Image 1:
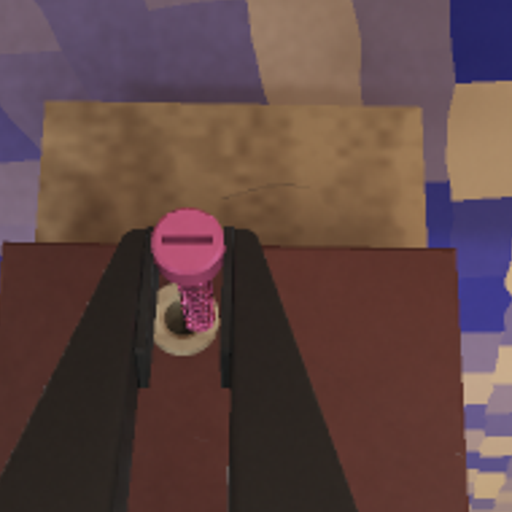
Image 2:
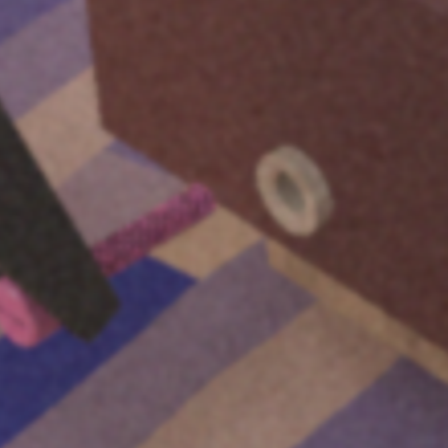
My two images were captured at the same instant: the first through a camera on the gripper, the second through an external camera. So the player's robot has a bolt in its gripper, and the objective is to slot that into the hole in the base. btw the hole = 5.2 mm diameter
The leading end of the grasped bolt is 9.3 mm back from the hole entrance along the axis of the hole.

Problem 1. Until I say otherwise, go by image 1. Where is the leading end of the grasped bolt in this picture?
[200, 318]
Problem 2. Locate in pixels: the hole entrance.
[182, 316]
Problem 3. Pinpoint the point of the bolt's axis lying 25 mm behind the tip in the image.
[188, 246]
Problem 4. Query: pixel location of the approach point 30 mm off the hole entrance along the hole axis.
[170, 237]
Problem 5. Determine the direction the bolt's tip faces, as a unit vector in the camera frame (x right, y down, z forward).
[0.00, 0.31, 0.95]
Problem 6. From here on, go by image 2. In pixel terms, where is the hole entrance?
[286, 195]
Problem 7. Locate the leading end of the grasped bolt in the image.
[204, 199]
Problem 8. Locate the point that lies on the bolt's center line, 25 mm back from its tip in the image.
[25, 306]
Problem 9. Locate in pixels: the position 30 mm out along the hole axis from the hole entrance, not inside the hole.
[73, 317]
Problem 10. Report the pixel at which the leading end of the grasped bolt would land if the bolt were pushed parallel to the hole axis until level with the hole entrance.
[268, 162]
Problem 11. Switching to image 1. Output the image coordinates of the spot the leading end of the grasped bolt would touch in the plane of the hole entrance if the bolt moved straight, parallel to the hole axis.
[202, 338]
